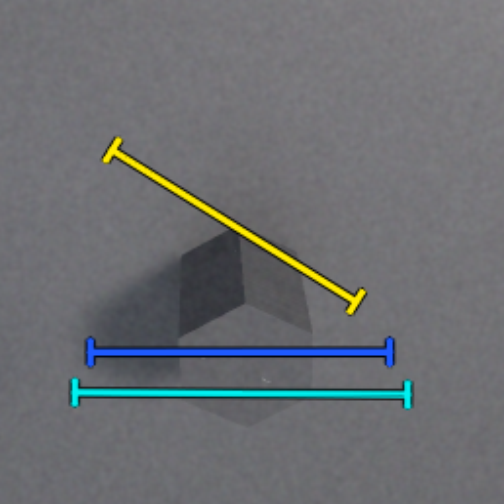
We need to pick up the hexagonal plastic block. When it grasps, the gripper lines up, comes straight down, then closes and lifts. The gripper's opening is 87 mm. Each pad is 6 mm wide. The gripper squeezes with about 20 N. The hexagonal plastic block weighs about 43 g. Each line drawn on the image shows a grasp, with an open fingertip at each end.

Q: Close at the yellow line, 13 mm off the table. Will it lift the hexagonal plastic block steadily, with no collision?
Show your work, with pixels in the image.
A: Open fingertips: (112, 150) and (356, 301)
Way in: clear.
The fingers overlap it by 30 mm from their tips.
They only catch its edge, so the first finger pushes it aside.
Answer: No
